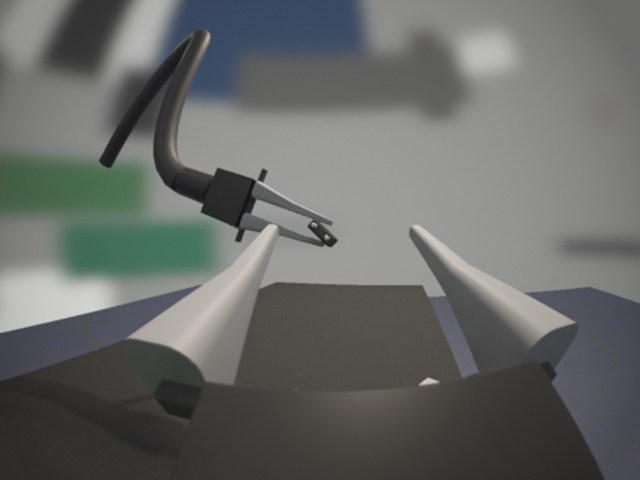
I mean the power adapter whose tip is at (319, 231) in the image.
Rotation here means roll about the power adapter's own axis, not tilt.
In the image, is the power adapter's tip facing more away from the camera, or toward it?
Toward
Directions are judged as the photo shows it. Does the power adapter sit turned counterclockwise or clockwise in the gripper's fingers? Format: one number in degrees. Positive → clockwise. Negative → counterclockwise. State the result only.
23.3
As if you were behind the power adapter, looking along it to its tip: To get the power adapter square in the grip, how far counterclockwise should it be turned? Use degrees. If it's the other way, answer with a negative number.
-23.3
